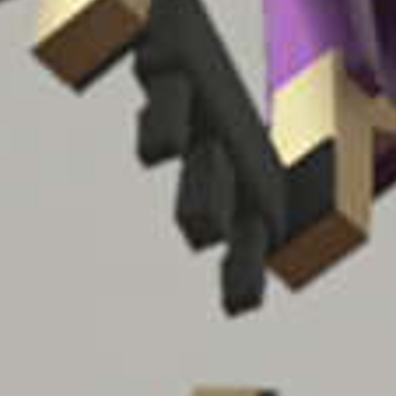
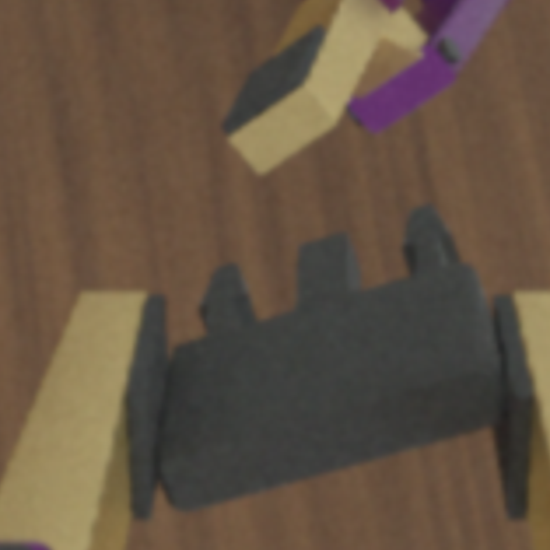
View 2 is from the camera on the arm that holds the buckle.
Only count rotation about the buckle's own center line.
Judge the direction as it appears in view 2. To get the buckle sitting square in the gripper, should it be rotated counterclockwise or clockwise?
Clockwise

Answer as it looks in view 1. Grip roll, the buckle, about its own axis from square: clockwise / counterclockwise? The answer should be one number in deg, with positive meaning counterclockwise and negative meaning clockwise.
-18.4

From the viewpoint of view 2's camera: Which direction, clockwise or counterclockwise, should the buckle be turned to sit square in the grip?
Clockwise

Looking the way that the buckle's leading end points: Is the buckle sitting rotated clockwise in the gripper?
No

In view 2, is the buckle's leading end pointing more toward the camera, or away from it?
Away
